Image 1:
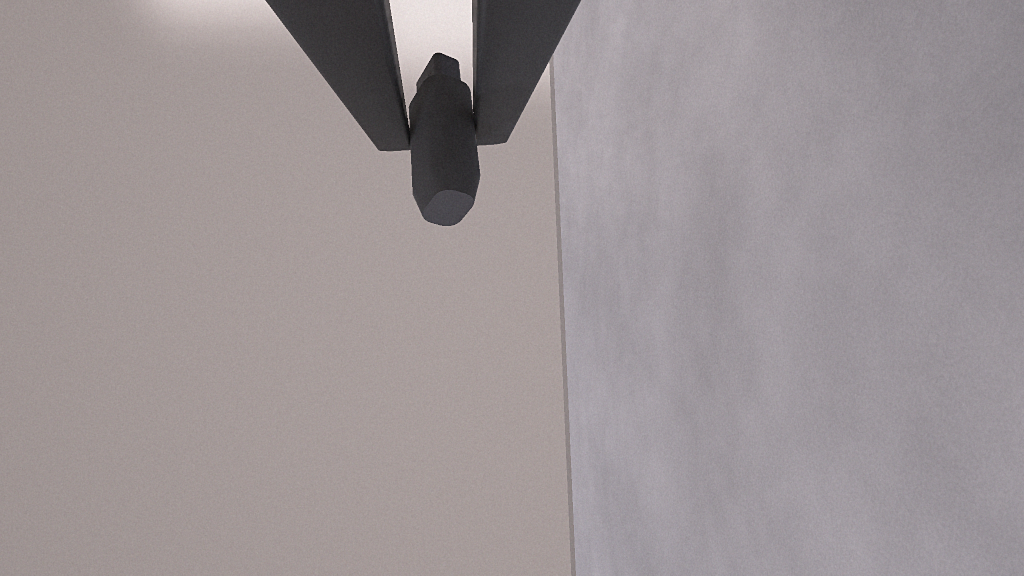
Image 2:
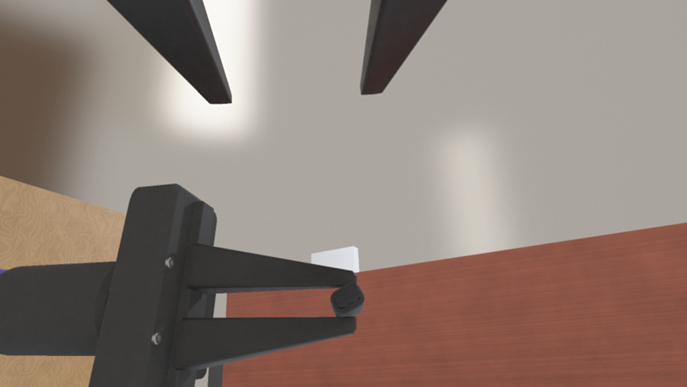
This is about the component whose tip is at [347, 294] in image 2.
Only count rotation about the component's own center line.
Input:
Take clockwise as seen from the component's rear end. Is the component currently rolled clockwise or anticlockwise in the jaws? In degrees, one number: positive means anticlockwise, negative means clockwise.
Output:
-30.1
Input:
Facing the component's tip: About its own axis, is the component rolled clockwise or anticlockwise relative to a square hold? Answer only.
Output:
anticlockwise
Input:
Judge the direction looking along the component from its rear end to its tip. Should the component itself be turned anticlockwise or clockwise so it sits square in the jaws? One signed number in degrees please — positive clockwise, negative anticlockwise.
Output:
-30.1
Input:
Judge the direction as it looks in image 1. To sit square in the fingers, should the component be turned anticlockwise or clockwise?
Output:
anticlockwise
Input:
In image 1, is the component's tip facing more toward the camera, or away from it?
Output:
away
